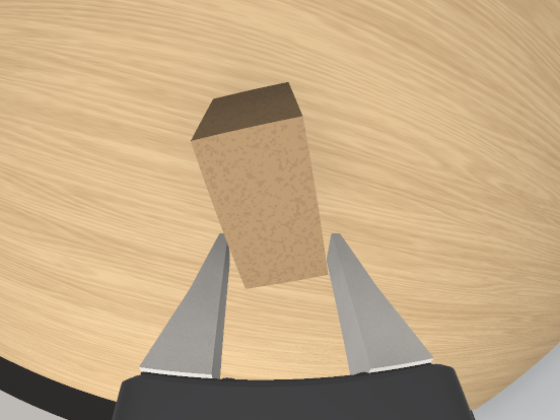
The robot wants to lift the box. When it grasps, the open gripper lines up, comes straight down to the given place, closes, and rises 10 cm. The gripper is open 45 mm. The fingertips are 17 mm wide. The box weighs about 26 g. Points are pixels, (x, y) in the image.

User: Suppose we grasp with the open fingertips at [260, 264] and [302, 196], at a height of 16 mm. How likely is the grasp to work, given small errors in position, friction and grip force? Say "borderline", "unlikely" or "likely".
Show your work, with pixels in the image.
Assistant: Way in: a finger hits the box at [295, 237].
Answer: unlikely
